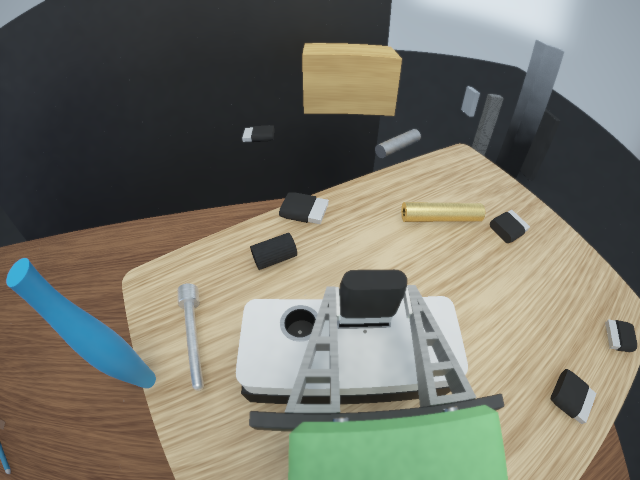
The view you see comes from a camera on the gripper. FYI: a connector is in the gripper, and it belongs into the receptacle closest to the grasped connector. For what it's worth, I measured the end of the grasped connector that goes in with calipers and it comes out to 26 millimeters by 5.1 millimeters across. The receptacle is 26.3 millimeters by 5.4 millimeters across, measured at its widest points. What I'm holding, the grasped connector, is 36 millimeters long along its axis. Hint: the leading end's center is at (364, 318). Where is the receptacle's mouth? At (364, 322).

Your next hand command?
It's lined up and straight, so guide it straight in.
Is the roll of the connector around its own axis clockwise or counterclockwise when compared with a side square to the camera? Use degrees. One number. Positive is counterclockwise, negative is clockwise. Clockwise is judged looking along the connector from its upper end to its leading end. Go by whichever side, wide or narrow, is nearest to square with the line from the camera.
18
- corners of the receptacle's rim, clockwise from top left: (338, 318), (388, 316), (389, 325), (339, 327)
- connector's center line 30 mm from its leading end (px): (373, 287)
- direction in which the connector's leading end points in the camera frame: [0.00, 0.66, 0.75]
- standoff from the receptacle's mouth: 3.6 mm
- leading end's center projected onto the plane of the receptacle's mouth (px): (364, 322)
